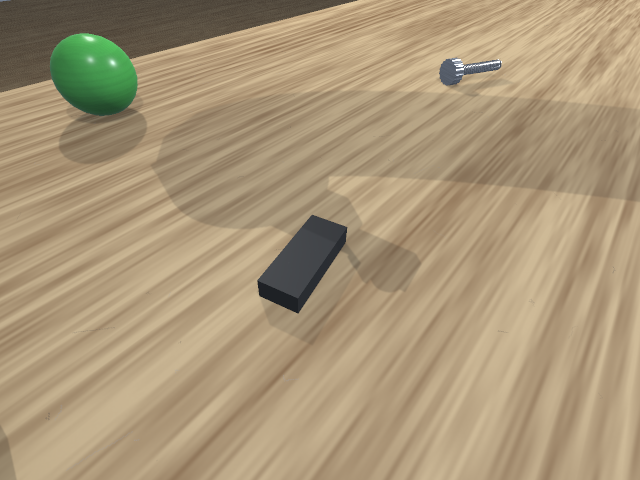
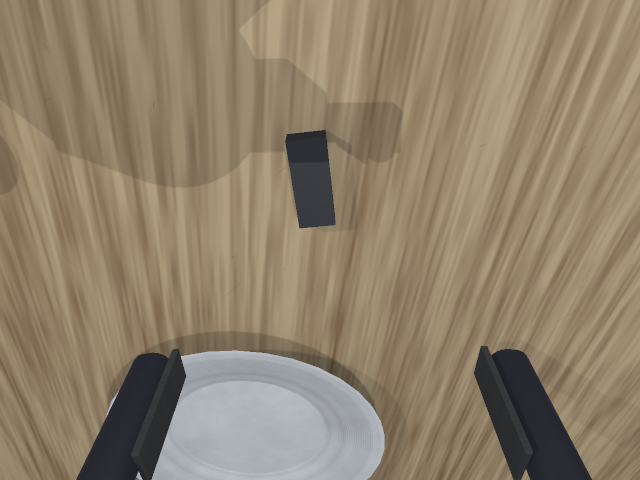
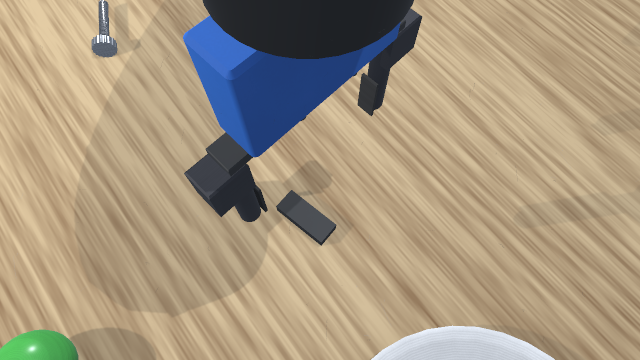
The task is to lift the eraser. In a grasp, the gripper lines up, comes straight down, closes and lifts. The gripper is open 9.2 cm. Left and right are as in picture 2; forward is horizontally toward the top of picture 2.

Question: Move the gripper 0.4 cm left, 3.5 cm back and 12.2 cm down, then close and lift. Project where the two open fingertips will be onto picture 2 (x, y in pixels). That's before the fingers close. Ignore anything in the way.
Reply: (242, 243) and (396, 241)

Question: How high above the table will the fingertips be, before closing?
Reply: 0.5 cm

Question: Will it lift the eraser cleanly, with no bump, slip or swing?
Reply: No.
